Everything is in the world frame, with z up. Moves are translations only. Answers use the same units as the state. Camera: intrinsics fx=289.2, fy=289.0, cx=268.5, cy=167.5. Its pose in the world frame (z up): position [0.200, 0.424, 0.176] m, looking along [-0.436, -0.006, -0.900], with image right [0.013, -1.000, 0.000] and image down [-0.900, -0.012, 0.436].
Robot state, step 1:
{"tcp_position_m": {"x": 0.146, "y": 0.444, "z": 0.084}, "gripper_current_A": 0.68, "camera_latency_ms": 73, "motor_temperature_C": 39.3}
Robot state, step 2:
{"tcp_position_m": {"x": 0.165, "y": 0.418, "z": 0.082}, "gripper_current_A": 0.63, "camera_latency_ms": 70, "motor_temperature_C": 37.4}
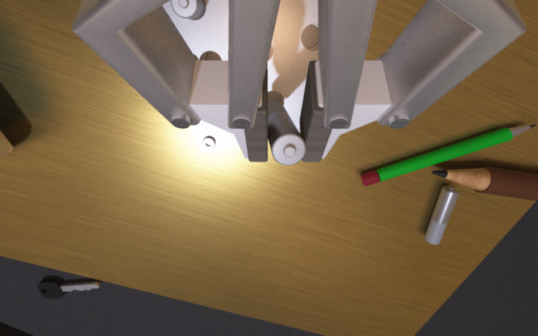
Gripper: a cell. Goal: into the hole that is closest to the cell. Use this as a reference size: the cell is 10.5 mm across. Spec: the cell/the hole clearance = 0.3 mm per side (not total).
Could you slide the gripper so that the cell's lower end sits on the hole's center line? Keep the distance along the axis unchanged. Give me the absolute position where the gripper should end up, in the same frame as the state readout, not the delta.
{"x": 0.165, "y": 0.418, "z": 0.082}

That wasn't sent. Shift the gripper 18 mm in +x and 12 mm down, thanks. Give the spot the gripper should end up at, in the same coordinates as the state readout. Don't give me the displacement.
{"x": 0.183, "y": 0.418, "z": 0.070}
